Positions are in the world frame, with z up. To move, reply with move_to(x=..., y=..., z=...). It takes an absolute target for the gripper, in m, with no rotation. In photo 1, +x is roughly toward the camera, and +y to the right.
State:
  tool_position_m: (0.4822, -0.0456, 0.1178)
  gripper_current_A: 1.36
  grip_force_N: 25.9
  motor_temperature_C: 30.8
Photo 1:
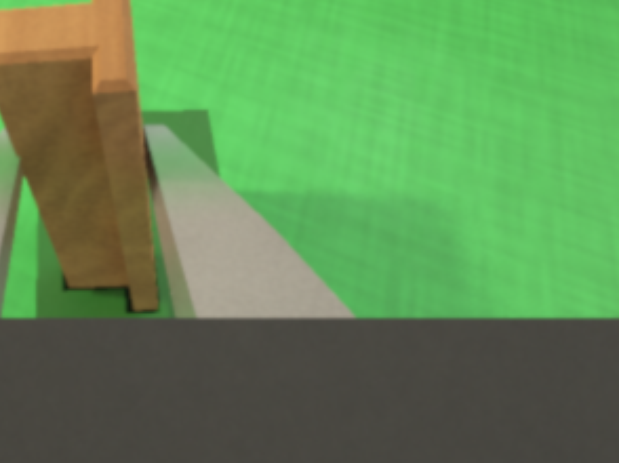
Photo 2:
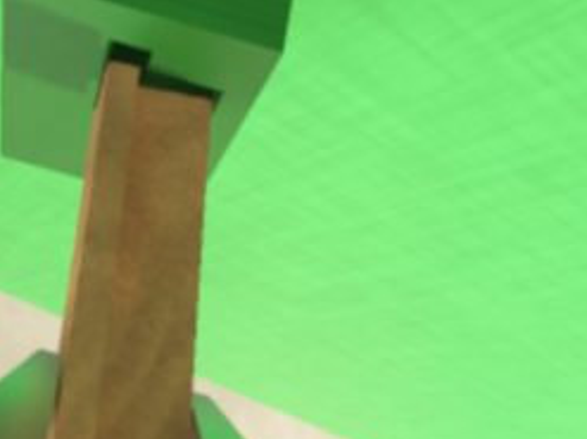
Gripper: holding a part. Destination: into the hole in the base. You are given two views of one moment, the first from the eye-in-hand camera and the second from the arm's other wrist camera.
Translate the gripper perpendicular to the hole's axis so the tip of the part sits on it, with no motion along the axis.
move_to(x=0.4801, y=-0.0463, z=0.1178)
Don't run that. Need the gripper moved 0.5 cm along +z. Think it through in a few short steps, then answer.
Now at (0.4822, -0.0456, 0.1178)
Move by (0.0000, 0.0000, 0.0050)
x: 0.4822 + 0.0000 = 0.4822
y: -0.0456 + 0.0000 = -0.0456
z: 0.1178 + 0.0050 = 0.1228
So: move_to(x=0.4822, y=-0.0456, z=0.1228)
